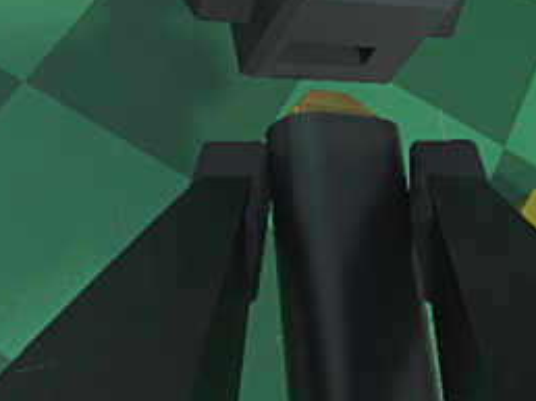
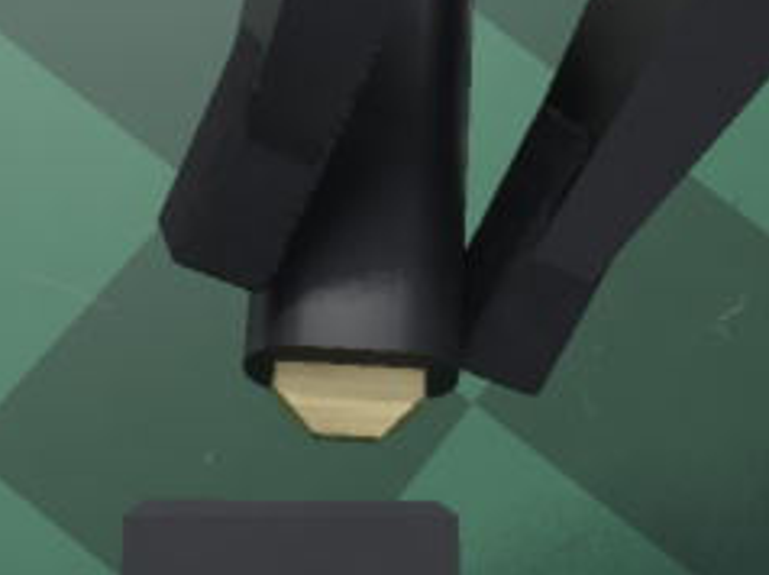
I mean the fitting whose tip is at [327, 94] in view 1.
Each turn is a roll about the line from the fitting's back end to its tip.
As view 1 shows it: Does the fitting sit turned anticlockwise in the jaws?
No

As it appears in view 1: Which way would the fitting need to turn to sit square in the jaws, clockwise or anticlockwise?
Anticlockwise

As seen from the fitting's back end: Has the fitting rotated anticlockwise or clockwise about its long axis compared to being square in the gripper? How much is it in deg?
27 degrees clockwise

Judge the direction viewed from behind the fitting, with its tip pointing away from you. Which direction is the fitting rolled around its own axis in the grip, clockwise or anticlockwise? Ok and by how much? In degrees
27 degrees clockwise
